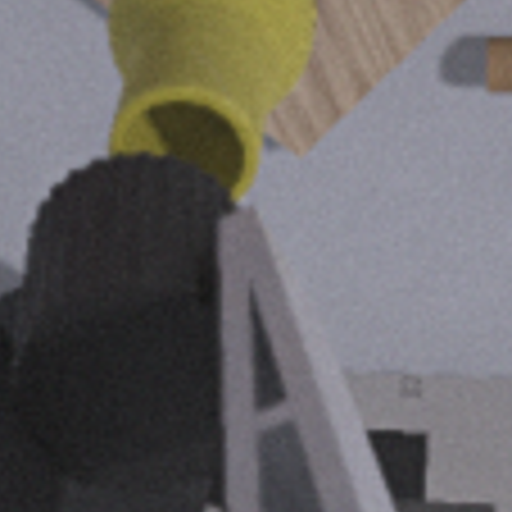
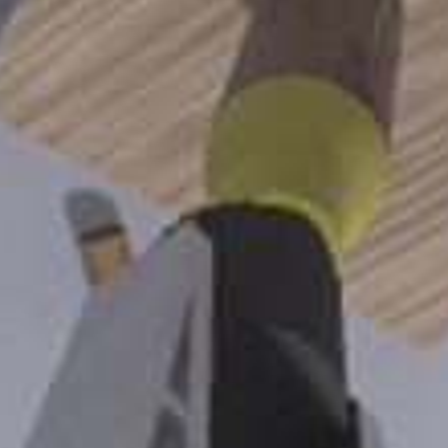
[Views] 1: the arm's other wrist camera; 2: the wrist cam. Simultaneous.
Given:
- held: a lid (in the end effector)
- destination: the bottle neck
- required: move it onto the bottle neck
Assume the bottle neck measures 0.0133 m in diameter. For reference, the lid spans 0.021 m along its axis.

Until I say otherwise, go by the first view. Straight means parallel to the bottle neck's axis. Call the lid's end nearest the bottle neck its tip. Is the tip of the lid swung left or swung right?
It's swung left.
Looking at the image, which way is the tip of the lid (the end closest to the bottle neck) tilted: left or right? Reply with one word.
left
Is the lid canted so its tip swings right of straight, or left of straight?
Left
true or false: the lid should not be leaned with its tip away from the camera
true
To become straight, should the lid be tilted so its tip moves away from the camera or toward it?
It should be tilted so its tip moves toward the camera.
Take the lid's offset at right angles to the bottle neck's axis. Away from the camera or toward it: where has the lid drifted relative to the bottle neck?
Away from it
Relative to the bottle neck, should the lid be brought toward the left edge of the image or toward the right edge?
It should be brought toward the right edge.
